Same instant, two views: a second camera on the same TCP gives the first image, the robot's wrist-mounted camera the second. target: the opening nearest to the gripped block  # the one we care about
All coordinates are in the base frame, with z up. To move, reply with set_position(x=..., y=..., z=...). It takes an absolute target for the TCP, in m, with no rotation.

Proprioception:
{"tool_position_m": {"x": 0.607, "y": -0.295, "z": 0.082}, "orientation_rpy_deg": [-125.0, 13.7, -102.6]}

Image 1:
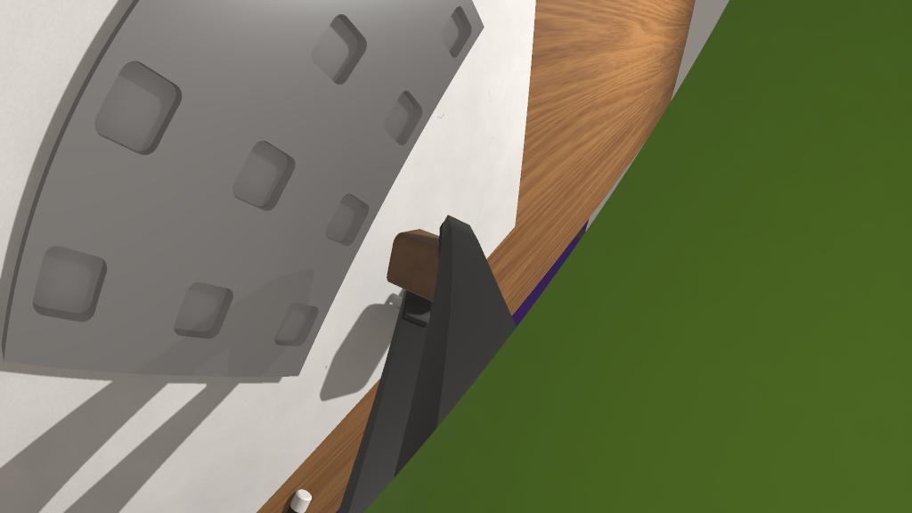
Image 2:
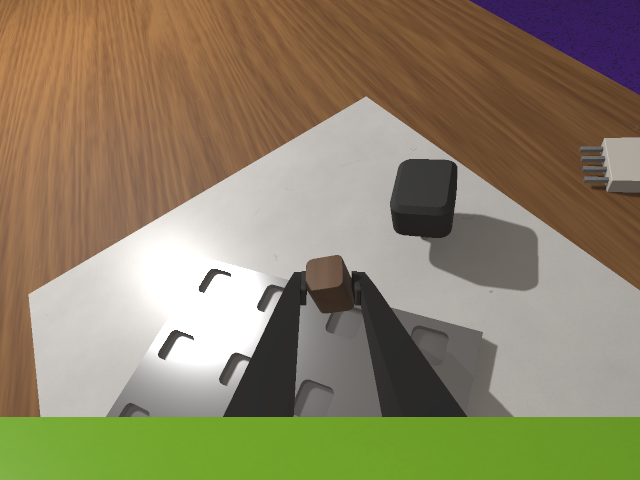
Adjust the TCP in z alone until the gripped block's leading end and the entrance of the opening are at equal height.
set_position(x=0.607, y=-0.295, z=0.055)
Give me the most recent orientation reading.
[-125.0, 13.7, -102.6]
